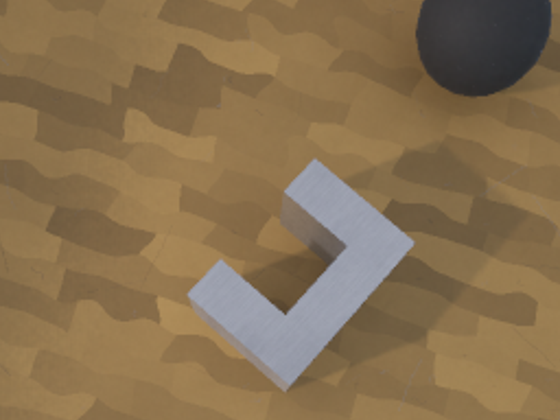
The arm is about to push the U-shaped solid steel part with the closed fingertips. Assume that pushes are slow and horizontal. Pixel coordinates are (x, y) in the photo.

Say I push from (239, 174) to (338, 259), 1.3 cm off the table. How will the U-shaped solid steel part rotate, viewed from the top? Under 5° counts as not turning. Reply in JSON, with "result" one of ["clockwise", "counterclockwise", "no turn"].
{"result": "clockwise"}
